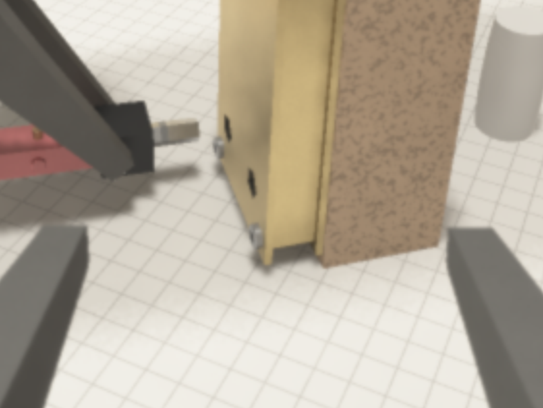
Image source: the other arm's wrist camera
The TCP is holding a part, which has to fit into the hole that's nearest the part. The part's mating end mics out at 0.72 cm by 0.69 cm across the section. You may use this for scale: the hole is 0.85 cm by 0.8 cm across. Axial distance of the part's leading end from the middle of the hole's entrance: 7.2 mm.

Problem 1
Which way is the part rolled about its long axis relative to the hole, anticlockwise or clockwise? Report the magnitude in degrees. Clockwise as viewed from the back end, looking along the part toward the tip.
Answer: Can't tell exactly from this view: probably between 24 degrees clockwise and 13 degrees anticlockwise. I'd look again from closer, or from another side.
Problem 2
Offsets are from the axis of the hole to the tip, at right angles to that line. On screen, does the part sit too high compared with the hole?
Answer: Yes
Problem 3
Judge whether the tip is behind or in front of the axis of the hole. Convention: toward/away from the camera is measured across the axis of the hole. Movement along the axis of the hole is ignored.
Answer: Behind
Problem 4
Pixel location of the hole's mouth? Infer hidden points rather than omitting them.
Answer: (227, 128)
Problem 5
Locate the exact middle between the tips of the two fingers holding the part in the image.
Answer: (117, 144)
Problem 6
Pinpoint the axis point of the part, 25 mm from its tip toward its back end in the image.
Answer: (112, 140)
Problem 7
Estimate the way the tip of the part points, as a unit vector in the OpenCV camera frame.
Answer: [0.96, -0.09, 0.25]
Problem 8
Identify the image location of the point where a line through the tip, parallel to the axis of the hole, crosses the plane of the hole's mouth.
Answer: (221, 125)
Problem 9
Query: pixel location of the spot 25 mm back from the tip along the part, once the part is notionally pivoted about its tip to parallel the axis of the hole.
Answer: (113, 141)
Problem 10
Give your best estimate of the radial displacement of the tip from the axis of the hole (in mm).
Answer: 7.8
